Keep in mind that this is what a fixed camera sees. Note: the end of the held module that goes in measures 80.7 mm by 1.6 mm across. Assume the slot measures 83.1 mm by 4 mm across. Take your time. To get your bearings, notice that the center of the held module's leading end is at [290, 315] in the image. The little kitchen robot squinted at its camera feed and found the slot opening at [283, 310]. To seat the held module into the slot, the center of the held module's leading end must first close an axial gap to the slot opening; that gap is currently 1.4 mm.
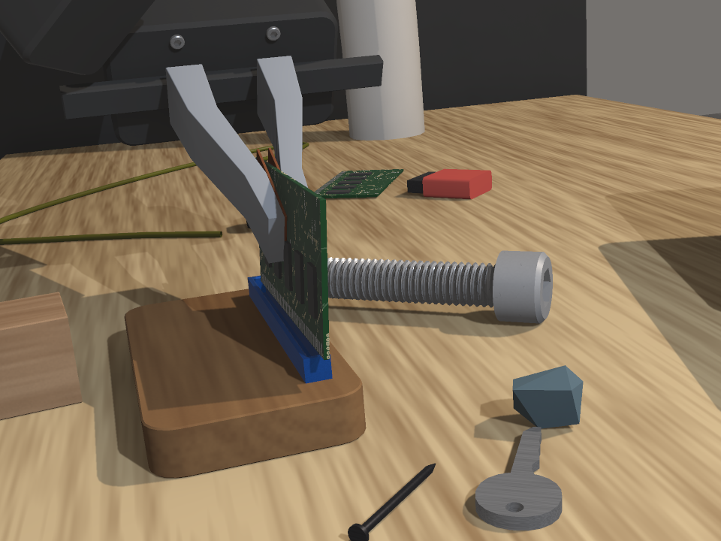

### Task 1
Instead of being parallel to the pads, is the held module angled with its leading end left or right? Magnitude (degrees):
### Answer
4° left
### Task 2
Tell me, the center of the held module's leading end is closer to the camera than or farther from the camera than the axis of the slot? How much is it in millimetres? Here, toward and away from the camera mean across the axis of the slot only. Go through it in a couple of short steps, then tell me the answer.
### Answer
Leading end at [290, 315], slot at [283, 310]
Gap along the axis ≈ 1.4 mm
Pushed straight in, it lands at [291, 319]
Its miss has a component of 10.0 px closer to the camera
Scale that way ≈ 1.04 px/mm
Offset = 10.0 / 1.04 = 9.6 mm
Answer: 9.6 mm closer
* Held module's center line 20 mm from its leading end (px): [288, 251]
